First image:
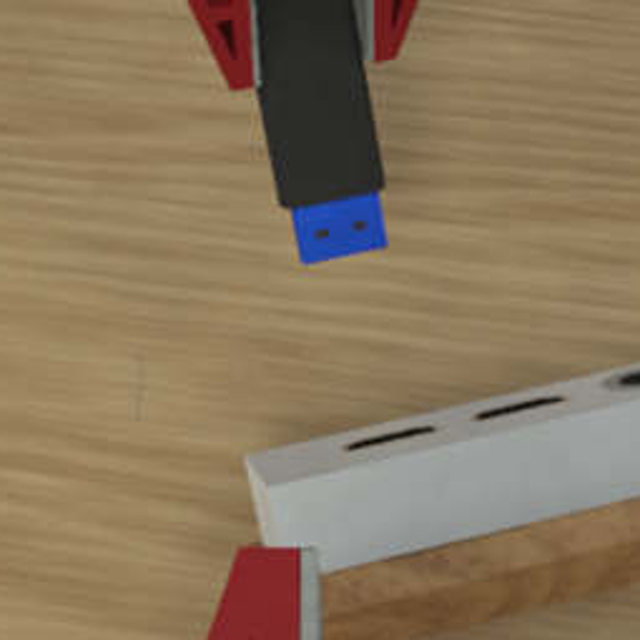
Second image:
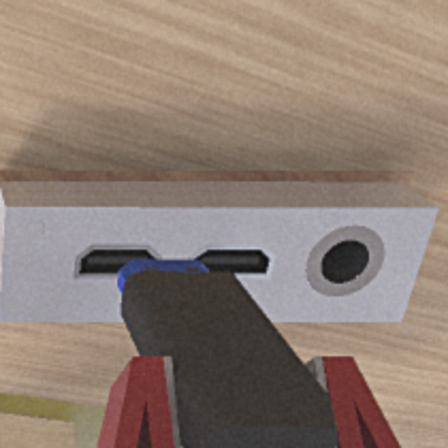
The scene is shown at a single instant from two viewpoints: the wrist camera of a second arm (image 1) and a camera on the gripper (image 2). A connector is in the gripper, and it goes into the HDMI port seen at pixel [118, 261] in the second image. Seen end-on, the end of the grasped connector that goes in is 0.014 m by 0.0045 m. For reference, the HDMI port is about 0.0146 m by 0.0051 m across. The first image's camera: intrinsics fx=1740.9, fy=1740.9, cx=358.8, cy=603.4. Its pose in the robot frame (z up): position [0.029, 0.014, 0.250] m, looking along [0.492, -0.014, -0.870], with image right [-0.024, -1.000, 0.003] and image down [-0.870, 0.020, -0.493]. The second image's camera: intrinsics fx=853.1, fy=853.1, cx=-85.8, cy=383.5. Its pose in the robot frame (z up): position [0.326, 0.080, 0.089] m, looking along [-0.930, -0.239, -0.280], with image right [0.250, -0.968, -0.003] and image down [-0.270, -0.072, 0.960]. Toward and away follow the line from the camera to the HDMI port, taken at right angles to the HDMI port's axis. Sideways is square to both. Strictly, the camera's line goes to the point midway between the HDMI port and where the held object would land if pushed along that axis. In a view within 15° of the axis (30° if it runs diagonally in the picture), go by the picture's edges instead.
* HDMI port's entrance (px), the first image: (389, 438)
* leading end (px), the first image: (343, 255)
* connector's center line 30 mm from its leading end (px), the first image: (307, 62)
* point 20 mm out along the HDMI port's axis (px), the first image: (366, 315)
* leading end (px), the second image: (162, 271)
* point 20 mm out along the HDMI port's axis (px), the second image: (141, 307)
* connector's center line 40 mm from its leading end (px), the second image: (246, 408)
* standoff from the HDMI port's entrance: 28.5 mm
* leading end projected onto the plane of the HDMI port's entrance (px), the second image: (125, 209)
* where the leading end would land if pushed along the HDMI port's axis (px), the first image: (375, 425)
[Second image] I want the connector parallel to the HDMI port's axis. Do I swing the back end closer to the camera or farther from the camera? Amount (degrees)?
0.0 degrees
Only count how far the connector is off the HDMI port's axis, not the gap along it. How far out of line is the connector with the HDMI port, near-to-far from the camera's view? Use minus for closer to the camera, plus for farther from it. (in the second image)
-8.7 mm
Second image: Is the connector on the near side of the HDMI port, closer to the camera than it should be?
Yes
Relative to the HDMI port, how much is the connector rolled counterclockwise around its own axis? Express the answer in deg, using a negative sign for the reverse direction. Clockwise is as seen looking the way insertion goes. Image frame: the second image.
0.0
